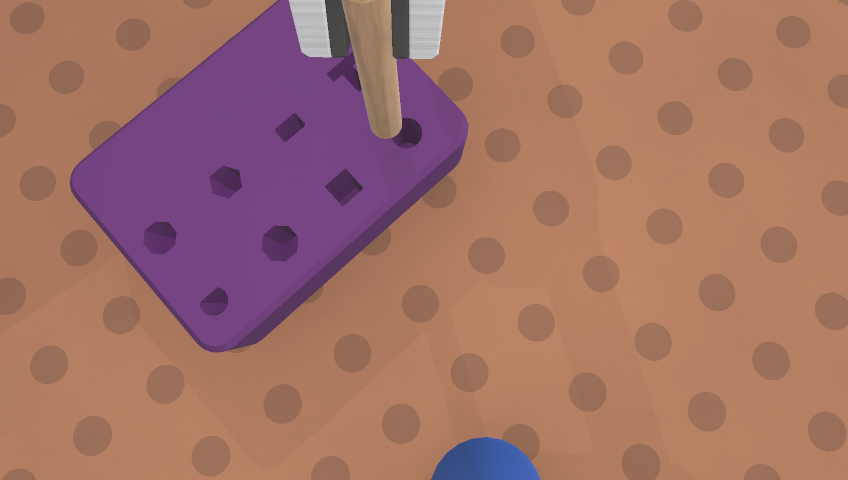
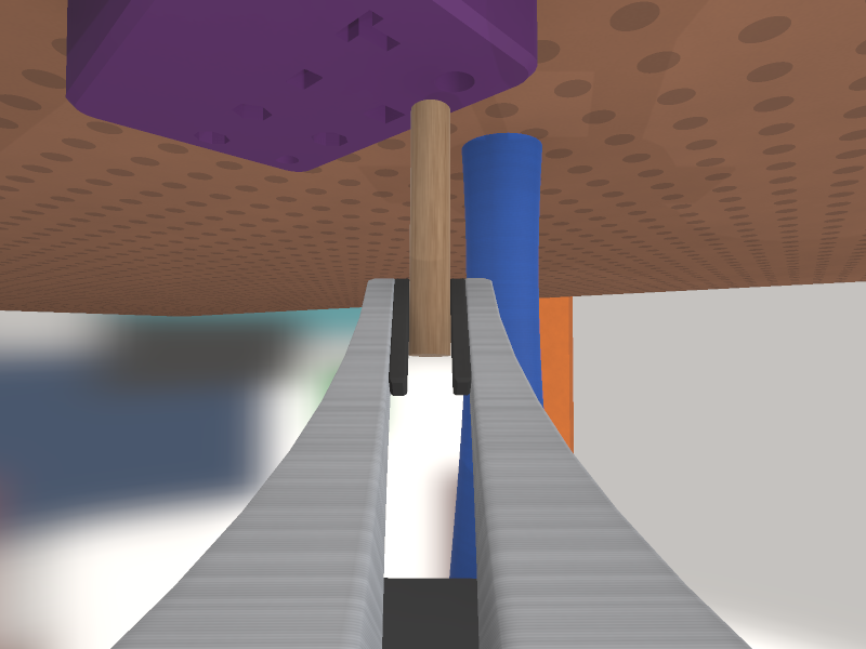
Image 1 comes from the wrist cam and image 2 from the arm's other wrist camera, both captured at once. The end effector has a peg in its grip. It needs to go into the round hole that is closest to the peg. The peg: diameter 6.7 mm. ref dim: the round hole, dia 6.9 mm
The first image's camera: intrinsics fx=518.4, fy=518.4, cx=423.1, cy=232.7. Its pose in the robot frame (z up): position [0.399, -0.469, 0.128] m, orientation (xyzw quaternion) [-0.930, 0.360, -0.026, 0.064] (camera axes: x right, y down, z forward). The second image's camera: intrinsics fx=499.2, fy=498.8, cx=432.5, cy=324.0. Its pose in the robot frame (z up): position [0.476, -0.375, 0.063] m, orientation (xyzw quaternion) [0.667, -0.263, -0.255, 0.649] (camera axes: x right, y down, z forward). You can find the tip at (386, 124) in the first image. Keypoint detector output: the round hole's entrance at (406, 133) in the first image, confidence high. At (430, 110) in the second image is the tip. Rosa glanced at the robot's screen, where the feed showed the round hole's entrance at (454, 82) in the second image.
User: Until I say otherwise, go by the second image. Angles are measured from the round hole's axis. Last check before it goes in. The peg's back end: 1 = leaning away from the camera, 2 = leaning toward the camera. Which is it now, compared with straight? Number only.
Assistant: 2

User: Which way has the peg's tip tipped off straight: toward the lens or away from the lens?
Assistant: Away from the lens, by 6°.
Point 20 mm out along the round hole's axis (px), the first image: (402, 96)
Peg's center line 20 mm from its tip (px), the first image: (377, 71)
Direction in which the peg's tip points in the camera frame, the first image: [0.00, 0.24, 0.97]
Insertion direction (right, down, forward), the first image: [0.00, 0.14, 0.99]
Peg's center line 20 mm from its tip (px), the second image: (430, 224)
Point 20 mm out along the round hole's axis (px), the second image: (454, 198)
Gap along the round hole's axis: 5.0 mm
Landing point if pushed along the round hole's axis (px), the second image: (430, 81)
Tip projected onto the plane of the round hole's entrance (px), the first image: (387, 132)

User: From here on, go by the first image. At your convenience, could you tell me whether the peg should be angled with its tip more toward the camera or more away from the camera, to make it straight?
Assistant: Away

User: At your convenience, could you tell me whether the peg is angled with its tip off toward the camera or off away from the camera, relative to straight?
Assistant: Toward

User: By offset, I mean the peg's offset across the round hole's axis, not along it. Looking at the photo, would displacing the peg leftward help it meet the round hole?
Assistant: No

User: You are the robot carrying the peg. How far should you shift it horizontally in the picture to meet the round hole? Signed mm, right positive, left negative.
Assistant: +4.0 mm
